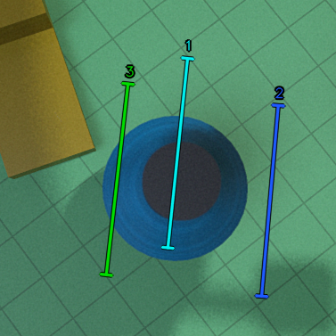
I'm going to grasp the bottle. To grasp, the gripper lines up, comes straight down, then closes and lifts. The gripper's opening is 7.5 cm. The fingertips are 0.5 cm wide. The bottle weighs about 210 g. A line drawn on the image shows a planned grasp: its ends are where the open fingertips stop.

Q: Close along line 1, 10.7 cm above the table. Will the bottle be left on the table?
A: No
